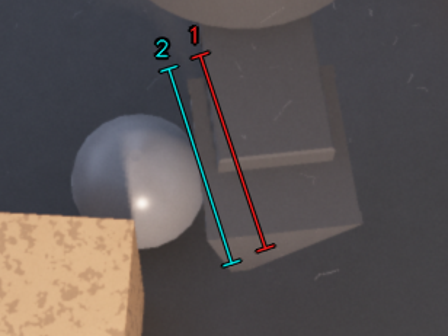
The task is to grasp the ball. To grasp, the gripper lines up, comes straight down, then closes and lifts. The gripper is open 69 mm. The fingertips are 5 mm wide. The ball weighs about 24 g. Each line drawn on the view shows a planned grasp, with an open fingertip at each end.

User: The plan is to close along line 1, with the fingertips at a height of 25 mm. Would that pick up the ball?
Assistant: No
